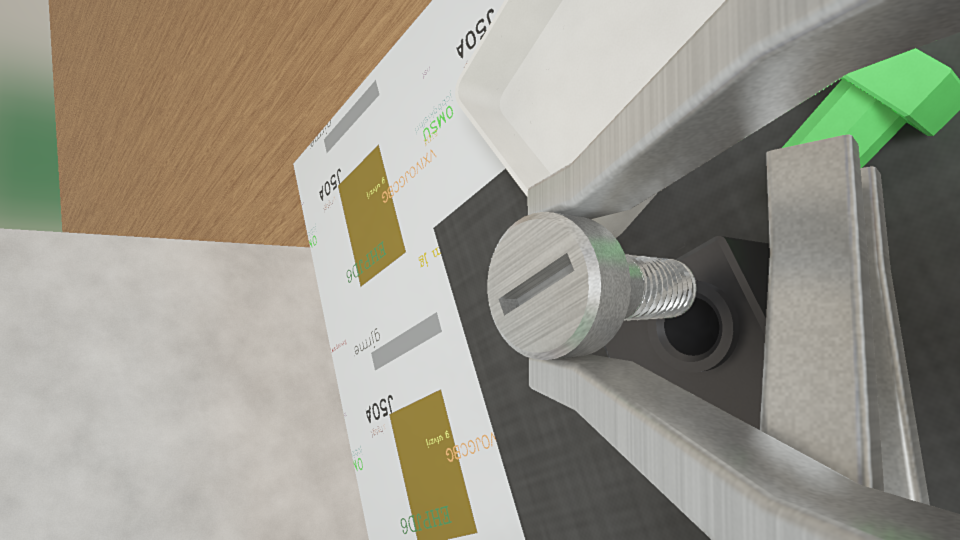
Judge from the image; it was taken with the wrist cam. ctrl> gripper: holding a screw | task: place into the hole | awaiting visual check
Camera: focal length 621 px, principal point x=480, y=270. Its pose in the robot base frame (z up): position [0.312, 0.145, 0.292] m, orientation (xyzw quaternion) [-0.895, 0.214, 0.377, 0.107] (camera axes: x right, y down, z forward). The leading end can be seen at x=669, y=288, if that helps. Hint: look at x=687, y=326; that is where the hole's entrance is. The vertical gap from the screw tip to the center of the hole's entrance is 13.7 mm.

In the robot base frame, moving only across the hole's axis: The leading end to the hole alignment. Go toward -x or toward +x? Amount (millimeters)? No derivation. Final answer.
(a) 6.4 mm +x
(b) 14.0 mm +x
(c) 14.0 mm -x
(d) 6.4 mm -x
d
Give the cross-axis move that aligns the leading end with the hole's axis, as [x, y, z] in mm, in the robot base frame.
[-6.4, -11.3, 0.0]
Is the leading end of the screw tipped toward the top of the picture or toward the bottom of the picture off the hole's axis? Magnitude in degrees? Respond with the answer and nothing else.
0 degrees
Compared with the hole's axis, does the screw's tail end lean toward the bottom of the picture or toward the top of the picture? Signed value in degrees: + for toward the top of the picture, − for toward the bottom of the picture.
0
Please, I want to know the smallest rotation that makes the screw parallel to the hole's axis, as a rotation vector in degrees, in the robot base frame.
[0, 0, 0]
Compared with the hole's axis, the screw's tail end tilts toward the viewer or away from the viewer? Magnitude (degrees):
0 degrees
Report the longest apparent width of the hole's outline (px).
60
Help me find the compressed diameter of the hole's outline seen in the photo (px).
55
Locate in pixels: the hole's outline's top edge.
x=686, y=296
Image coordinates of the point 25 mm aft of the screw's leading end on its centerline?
x=627, y=287
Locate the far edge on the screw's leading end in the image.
x=645, y=289
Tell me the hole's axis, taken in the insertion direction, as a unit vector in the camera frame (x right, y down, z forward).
[0.72, 0.03, 0.69]
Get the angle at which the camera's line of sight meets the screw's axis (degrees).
29
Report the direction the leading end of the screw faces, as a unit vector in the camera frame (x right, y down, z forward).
[0.72, 0.03, 0.69]
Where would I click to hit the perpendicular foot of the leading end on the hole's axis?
x=667, y=327
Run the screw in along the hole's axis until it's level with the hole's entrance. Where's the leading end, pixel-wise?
x=689, y=288
